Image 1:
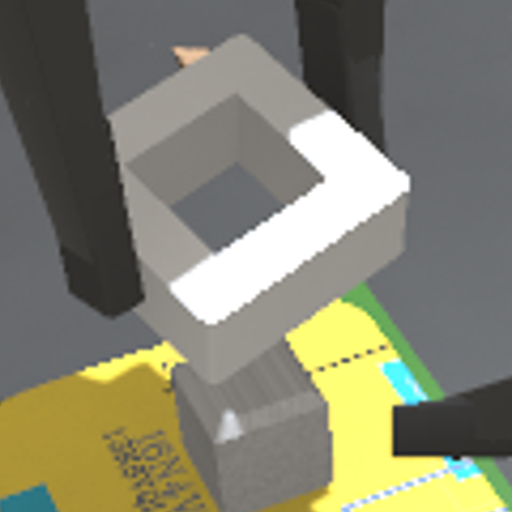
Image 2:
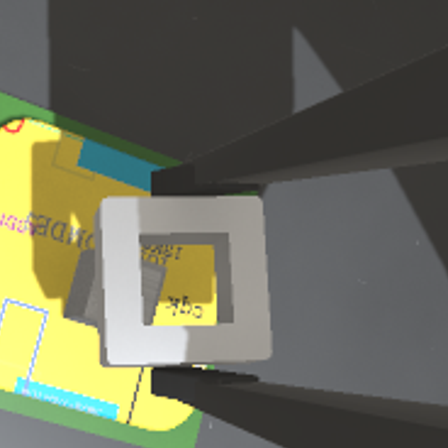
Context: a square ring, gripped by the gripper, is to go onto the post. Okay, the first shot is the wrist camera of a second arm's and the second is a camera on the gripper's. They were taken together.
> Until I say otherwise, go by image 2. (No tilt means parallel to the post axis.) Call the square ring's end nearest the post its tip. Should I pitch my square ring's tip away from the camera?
No.

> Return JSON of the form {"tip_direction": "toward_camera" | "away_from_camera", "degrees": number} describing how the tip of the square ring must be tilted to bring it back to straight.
{"tip_direction": "toward_camera", "degrees": 13}

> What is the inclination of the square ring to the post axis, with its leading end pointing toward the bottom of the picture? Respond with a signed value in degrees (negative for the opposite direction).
7

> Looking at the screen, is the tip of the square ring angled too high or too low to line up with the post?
Too low

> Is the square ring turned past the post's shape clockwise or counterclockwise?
counterclockwise

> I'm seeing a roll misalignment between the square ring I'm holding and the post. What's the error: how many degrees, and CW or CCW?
17° CCW
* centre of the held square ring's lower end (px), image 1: (229, 239)
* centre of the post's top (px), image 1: (247, 376)
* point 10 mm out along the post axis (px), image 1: (241, 326)
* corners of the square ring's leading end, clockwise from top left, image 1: (51, 227), (244, 101), (407, 251), (212, 389)
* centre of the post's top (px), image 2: (129, 291)
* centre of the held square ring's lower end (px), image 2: (173, 287)
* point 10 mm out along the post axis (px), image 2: (144, 290)
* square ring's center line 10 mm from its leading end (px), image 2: (182, 281)
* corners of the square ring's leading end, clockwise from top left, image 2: (92, 212), (244, 209), (254, 363), (99, 369)
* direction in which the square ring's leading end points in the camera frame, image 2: [-0.14, 0.14, 0.98]
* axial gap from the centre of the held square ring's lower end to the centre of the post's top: 26 mm
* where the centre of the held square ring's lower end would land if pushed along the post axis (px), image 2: (130, 292)
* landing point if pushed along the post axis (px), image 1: (246, 374)

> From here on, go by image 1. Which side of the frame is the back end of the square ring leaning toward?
Right

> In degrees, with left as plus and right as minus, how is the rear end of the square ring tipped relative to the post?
-3°
